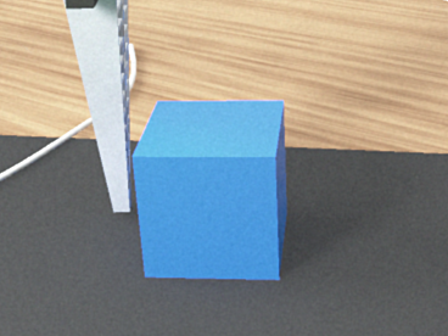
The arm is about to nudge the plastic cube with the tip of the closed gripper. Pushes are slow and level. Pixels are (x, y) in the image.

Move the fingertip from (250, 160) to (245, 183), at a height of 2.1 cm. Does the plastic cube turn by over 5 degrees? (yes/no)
yes

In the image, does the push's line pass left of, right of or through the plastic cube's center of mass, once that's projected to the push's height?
Right of it
